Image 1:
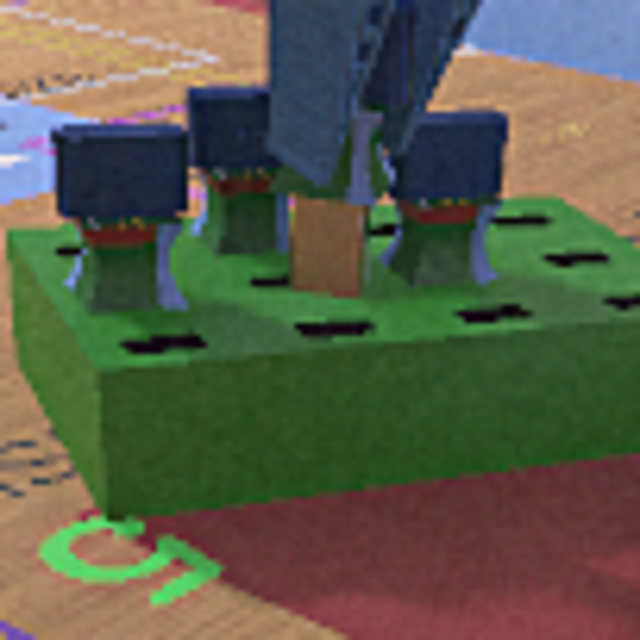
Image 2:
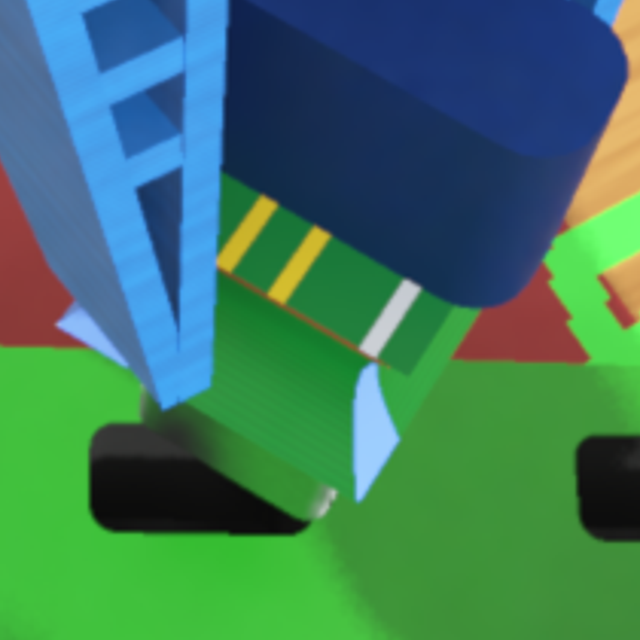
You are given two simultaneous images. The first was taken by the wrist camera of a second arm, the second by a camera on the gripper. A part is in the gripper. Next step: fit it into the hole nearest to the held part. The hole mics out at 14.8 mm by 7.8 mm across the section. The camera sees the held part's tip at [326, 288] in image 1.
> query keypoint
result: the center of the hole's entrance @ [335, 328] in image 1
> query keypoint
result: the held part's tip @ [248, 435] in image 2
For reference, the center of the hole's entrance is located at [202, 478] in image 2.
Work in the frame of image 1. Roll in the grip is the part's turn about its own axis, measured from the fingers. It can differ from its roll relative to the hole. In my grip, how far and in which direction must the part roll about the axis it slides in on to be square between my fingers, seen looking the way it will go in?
27° clockwise
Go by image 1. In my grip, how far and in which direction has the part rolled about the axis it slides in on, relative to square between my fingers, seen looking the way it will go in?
27° counterclockwise
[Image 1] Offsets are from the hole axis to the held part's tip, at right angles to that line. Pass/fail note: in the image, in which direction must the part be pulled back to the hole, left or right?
Right
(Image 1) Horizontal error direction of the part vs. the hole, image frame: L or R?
L
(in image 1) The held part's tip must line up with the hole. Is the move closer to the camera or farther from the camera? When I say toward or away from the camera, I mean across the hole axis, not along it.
Farther
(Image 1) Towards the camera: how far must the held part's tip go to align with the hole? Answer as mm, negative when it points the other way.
-0.9
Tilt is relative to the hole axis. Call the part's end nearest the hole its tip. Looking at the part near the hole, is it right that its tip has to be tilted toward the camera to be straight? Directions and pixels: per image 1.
Yes
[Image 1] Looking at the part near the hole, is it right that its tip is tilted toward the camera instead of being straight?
No
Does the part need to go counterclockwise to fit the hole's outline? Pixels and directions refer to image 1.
Yes
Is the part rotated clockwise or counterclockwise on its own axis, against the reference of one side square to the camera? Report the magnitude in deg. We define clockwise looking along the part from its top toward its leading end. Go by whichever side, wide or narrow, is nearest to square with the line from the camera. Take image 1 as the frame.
Hard to tell from this view: probably between 31° clockwise and 9° counterclockwise. I'd look again from closer, or from another side.
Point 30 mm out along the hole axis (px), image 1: [342, 164]
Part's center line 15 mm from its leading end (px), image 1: [330, 208]
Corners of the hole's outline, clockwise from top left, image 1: [290, 324], [364, 317], [380, 332], [305, 339]
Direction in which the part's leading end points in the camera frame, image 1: [-0.08, 0.79, 0.61]
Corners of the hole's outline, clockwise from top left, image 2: [89, 420], [312, 426], [315, 537], [88, 533]
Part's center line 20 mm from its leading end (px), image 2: [290, 288]
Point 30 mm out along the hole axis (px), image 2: [257, 290]
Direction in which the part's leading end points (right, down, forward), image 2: [-0.16, 0.44, 0.88]
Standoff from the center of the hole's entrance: 7.8 mm
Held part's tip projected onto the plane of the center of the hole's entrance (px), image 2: [234, 478]
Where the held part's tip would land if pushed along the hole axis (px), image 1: [324, 329]
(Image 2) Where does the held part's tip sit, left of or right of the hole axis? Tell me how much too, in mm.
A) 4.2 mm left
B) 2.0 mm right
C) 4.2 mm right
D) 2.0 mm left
B
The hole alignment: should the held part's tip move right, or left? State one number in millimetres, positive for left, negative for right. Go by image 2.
2.0
